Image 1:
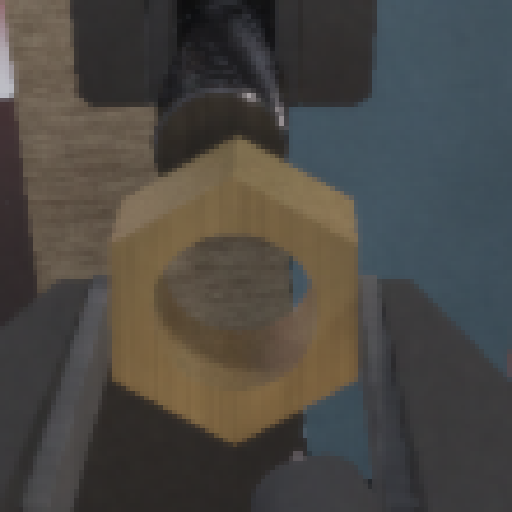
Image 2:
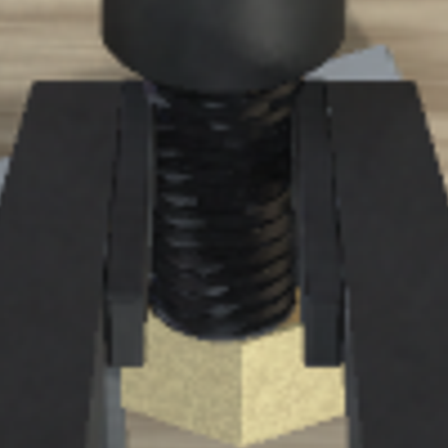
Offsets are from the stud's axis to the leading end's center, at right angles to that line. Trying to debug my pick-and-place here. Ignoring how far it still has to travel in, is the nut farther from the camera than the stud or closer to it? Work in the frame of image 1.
Farther
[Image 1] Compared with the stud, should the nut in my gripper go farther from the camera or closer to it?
It should go closer to the camera.
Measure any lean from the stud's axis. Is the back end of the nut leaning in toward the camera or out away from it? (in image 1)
toward
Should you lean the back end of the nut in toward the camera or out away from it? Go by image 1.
away
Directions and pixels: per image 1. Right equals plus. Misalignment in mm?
2 mm
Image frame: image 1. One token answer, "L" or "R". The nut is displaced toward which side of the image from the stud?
R
